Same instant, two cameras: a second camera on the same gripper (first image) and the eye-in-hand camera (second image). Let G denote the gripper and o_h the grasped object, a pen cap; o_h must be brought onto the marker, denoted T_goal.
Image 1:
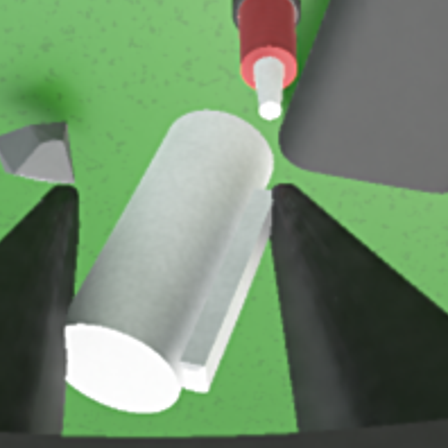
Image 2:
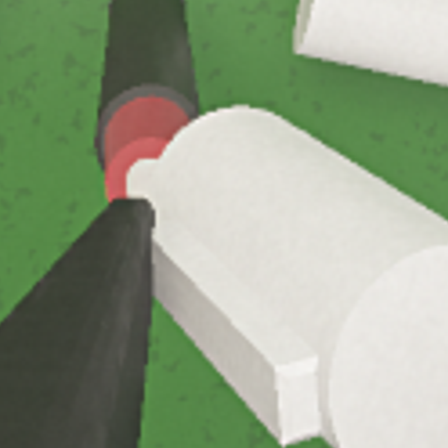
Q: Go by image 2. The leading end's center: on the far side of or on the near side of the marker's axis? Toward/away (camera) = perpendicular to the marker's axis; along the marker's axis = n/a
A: Near side
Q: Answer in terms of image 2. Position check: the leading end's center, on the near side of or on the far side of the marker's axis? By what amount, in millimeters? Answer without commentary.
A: Near side, 2.0 mm
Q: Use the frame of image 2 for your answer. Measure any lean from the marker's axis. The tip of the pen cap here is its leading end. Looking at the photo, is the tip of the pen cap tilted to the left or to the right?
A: To the left.
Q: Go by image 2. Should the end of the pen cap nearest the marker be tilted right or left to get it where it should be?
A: right
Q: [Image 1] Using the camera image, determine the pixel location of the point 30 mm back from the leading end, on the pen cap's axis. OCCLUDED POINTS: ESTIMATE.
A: (129, 336)
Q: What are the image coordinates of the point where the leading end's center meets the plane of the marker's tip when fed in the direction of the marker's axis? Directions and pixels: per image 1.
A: (220, 125)
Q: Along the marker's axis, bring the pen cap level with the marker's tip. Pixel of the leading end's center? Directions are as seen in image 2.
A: (228, 178)
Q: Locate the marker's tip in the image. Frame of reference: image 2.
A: (150, 215)
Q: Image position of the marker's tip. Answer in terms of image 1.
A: (270, 110)
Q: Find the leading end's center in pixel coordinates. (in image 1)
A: (220, 152)
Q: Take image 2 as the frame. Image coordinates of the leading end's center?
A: (232, 198)
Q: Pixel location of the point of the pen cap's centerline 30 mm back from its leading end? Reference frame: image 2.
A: (408, 343)
